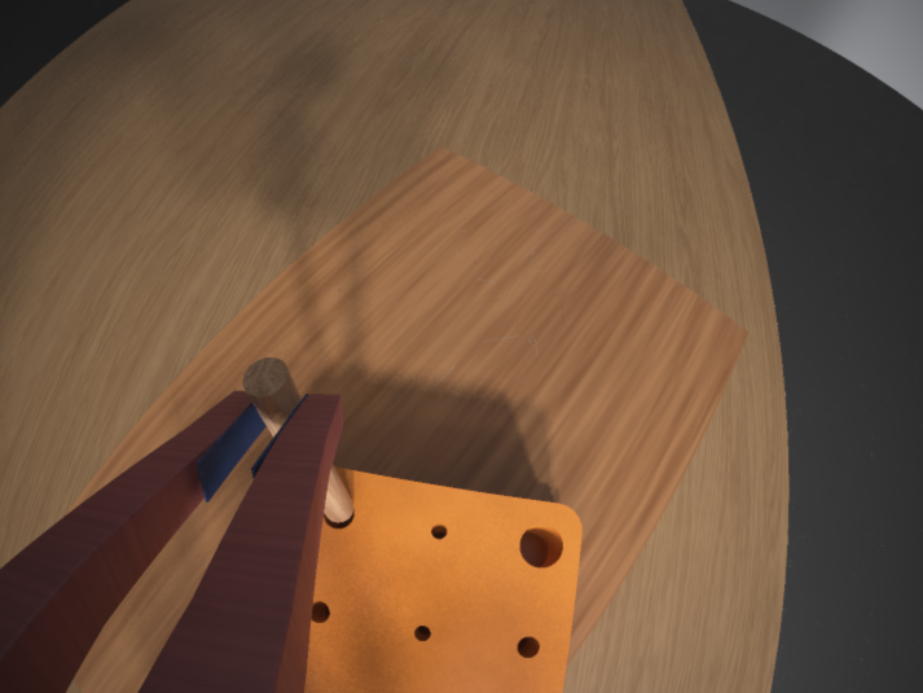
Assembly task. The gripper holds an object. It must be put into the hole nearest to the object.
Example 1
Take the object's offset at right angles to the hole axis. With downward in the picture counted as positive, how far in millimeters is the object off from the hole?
-1.4 mm
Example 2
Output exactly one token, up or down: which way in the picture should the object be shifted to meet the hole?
down
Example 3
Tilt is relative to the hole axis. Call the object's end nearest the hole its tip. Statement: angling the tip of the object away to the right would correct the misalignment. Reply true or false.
false
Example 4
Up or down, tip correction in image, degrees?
Up 11°
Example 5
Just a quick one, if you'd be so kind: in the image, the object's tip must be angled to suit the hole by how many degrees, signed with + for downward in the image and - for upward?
-11°
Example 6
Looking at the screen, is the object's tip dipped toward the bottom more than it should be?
Yes
